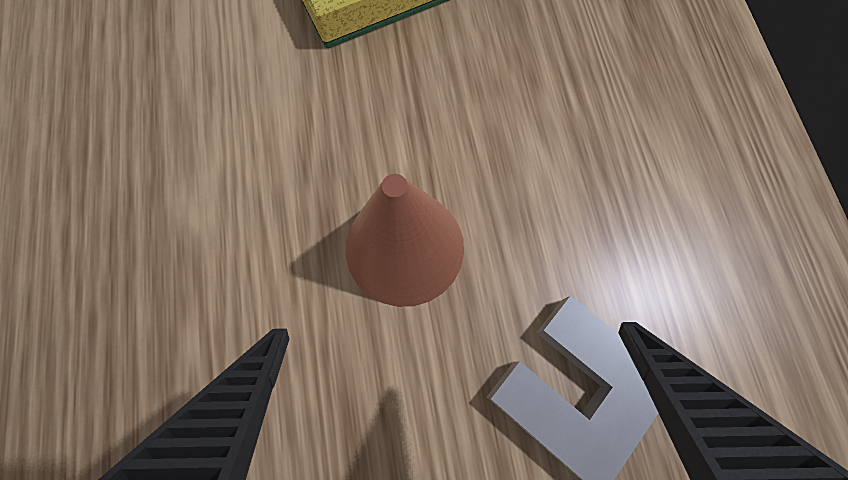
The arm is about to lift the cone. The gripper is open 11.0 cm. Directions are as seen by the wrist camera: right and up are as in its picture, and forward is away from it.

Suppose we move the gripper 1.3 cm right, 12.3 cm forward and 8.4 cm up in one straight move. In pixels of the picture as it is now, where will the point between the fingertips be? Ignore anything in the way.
[461, 151]

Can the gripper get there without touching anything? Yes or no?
No
